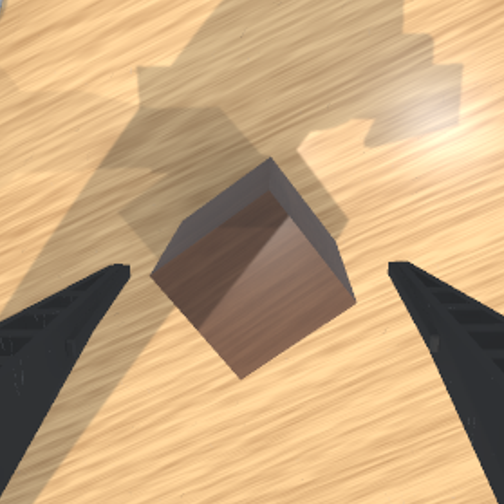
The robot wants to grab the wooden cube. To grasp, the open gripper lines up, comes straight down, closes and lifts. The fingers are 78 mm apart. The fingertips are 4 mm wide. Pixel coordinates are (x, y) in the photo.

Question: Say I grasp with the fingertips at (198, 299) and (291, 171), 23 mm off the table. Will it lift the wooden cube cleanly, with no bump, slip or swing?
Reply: Yes
